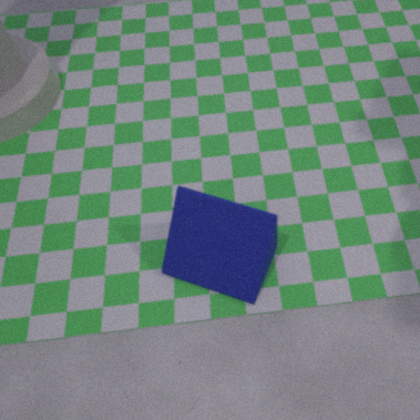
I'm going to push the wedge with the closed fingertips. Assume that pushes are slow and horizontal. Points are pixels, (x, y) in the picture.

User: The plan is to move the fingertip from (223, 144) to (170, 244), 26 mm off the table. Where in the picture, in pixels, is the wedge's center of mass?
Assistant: (221, 242)

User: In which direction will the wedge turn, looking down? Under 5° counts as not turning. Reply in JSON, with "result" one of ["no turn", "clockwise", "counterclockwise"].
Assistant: {"result": "counterclockwise"}
